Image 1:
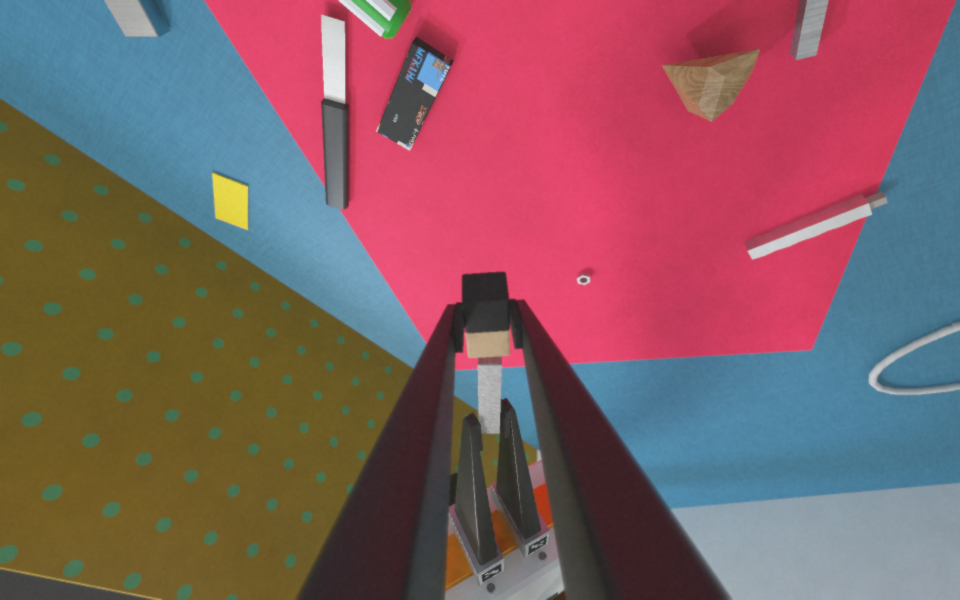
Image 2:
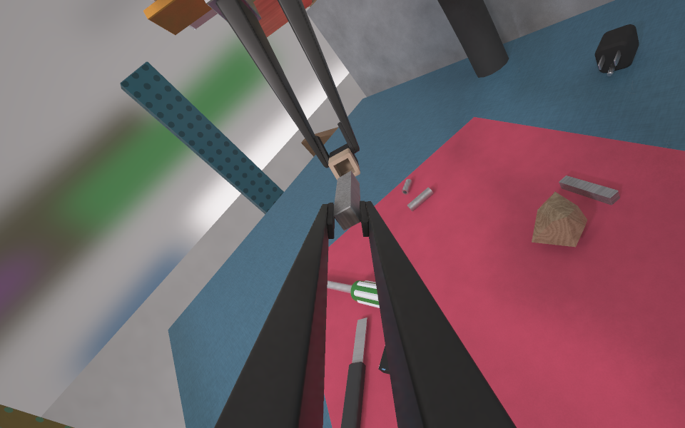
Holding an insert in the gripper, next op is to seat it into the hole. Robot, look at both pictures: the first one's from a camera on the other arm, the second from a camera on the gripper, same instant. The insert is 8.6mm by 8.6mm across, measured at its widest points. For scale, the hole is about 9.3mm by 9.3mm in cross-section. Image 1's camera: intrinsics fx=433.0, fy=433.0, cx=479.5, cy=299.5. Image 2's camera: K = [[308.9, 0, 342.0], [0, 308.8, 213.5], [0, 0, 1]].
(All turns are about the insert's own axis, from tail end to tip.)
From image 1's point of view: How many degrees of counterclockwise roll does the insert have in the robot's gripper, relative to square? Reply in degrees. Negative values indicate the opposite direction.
-29

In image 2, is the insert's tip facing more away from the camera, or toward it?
Away
